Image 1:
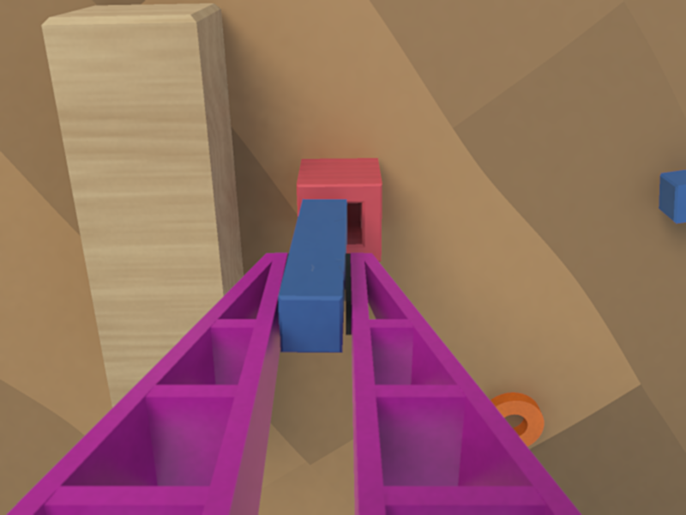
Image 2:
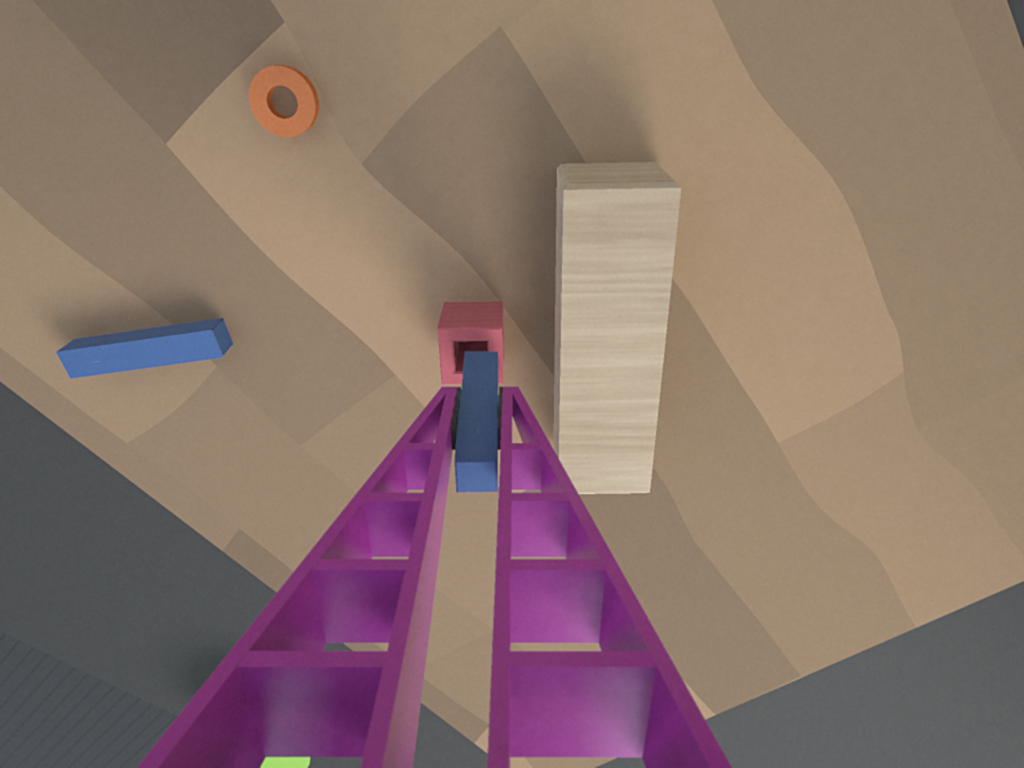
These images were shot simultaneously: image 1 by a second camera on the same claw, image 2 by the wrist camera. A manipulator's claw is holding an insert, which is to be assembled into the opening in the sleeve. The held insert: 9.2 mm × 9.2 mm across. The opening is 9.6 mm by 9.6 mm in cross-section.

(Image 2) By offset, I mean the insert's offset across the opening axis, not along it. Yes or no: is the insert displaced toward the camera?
No
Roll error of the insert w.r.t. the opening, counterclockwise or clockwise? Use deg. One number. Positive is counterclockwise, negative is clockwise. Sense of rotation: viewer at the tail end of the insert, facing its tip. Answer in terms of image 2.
-1
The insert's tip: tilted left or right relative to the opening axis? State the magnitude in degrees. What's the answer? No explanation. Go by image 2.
Left, 1 degree
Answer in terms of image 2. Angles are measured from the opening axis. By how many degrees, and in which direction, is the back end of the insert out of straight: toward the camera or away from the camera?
3°, away from the camera
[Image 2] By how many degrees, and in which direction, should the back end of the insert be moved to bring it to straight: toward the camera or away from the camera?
3°, toward the camera
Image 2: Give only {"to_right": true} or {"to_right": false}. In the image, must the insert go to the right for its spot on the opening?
{"to_right": false}
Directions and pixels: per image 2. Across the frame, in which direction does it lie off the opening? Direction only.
right
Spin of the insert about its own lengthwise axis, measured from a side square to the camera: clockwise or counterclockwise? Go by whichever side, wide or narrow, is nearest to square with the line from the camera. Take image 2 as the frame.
Counterclockwise
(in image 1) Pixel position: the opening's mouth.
(339,224)
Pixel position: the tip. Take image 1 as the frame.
(325,219)
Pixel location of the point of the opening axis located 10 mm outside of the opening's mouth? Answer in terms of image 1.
(339,243)
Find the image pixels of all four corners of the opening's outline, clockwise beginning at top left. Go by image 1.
(316,204), (362,203), (362,245), (318,245)
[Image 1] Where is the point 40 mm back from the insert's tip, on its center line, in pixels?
(314,299)
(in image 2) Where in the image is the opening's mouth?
(471,357)
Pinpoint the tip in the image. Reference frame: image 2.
(482,365)
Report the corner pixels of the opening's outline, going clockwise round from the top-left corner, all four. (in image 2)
(453,342), (487,341), (488,372), (455,372)
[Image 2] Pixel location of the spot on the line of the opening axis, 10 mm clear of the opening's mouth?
(468,373)
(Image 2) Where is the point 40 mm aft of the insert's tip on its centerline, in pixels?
(477,451)
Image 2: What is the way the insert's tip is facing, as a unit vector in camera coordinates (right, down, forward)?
[-0.02, -0.53, 0.85]
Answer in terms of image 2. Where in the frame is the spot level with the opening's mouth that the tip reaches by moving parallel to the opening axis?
(482,362)
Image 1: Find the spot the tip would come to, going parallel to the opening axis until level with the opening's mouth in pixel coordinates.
(325,217)
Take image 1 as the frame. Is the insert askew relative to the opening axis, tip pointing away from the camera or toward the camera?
Away
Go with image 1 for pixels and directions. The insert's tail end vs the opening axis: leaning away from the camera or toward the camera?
Toward
